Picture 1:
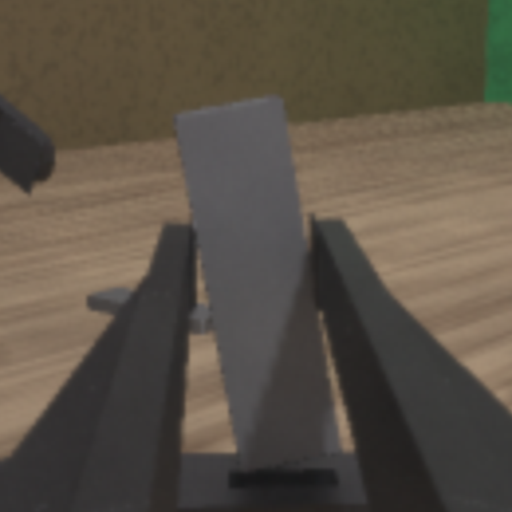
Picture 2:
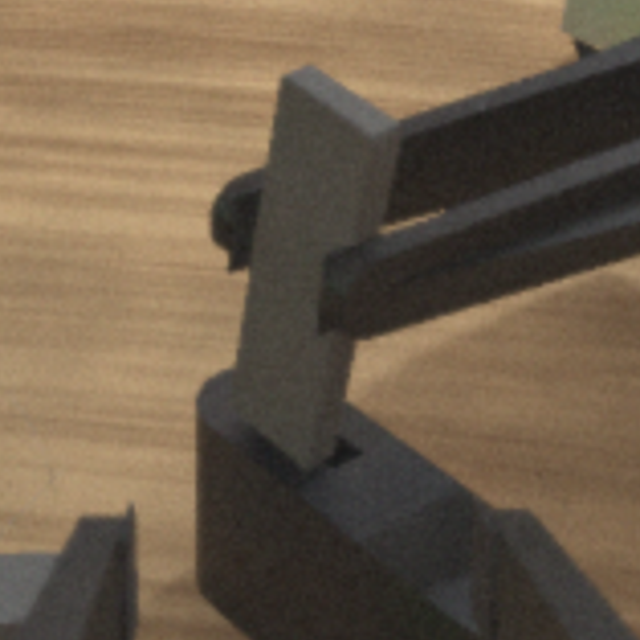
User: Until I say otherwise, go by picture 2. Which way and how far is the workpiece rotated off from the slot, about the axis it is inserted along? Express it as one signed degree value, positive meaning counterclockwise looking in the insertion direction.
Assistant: +5°

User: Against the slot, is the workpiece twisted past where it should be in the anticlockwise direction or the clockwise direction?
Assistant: anticlockwise

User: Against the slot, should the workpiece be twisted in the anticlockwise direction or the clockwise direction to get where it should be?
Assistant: clockwise

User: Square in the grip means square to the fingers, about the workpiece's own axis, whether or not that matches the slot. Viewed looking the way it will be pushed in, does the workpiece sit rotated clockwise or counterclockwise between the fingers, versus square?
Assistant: counterclockwise

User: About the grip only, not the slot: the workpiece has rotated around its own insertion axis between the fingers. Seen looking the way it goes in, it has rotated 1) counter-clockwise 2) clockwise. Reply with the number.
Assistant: 1

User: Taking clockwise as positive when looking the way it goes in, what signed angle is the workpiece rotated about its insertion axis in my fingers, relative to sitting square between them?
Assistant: -5°

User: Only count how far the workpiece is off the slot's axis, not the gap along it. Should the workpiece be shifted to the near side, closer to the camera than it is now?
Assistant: No

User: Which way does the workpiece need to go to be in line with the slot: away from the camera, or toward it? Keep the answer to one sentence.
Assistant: It needs to go away from the camera.

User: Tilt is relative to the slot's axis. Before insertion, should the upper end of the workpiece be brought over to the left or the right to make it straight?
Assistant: left

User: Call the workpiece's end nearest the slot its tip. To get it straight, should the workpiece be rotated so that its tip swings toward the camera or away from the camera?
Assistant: Toward the camera

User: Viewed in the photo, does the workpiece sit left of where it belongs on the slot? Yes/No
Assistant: Yes

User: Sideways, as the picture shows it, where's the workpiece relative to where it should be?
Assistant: Too far left
